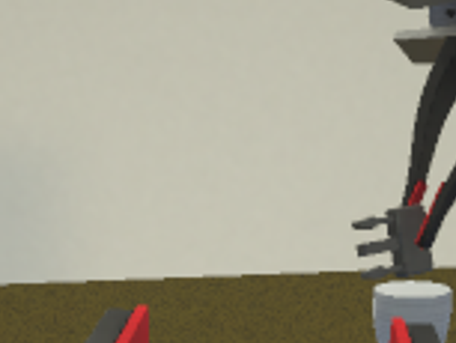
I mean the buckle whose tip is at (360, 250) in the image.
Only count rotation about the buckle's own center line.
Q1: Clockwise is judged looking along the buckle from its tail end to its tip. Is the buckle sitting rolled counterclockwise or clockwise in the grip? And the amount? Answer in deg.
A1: Clockwise, 14°
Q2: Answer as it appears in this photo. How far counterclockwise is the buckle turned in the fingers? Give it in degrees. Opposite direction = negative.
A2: +14
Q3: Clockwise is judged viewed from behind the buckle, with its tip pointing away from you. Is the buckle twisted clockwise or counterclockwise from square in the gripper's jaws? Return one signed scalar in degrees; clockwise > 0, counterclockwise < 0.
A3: +14
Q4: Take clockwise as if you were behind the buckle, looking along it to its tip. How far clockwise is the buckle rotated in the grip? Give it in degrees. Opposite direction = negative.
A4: +14
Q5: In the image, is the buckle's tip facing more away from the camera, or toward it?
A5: Toward
